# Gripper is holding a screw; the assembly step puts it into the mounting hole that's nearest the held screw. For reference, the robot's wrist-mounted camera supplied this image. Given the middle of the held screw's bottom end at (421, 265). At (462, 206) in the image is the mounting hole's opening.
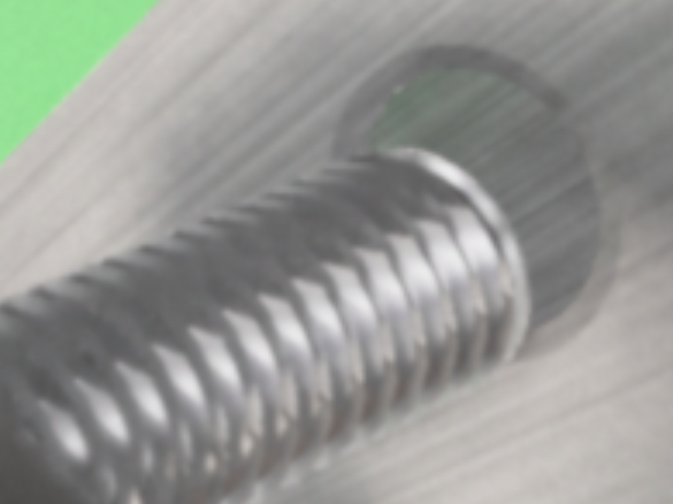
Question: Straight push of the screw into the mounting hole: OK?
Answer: Not yet. Tilt the screw's tail end 2° nearer to the camera, pivoting on its tip. Shift the screw 3 mm toward the top of the picture and 5 mm nearer to the camera. Then guide it straight in.
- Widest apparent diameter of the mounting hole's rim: 279 px
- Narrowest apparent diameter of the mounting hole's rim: 229 px
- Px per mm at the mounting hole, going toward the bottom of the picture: 13.5

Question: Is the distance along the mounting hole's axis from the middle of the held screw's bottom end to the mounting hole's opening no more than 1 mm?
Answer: Yes
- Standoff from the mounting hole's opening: 1 mm
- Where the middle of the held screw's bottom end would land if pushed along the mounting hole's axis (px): (426, 263)
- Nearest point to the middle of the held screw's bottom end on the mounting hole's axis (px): (457, 208)
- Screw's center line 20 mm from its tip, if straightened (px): (240, 340)
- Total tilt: 3°
